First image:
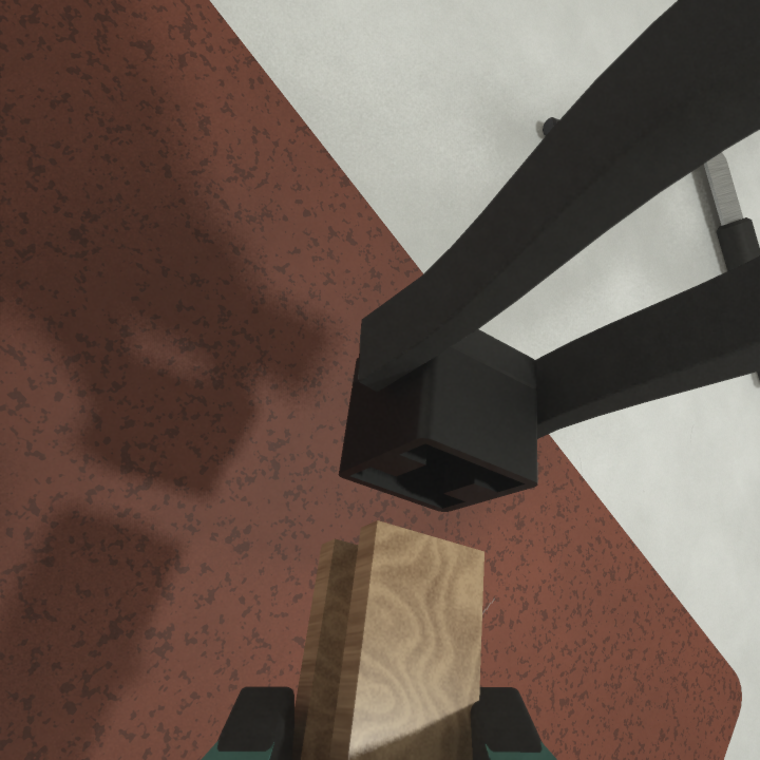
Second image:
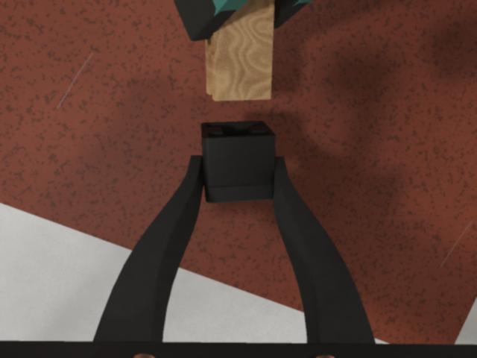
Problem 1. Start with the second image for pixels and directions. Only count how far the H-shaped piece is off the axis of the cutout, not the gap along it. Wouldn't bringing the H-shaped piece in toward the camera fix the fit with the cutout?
Yes
